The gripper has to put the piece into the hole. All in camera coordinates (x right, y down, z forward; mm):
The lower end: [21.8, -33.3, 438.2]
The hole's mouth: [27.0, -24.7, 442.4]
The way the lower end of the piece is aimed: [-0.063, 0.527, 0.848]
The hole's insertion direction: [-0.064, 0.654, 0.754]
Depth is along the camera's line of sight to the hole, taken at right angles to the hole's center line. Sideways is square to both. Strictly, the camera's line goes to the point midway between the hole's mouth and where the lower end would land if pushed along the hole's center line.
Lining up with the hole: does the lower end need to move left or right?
Right

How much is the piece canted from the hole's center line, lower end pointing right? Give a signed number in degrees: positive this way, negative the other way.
-1.3

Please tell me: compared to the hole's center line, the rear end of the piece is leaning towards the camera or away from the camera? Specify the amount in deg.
Towards, 9.0°

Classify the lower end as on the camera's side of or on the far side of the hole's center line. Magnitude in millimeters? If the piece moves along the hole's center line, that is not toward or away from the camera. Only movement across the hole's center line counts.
Far side, 2.9 mm
